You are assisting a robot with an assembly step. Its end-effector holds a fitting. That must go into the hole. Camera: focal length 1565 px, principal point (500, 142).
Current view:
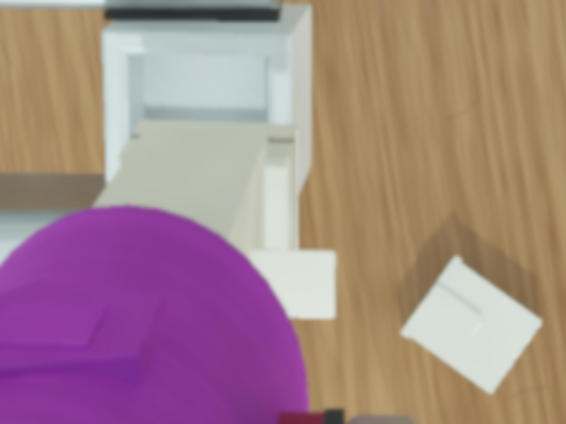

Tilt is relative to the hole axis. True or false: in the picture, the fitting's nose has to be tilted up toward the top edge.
False
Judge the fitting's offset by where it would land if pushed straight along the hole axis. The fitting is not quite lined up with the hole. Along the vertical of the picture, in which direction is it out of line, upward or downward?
Downward
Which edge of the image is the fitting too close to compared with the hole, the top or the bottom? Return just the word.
bottom
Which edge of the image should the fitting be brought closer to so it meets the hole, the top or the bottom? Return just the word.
top
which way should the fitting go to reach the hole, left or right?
left
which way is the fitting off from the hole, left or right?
right
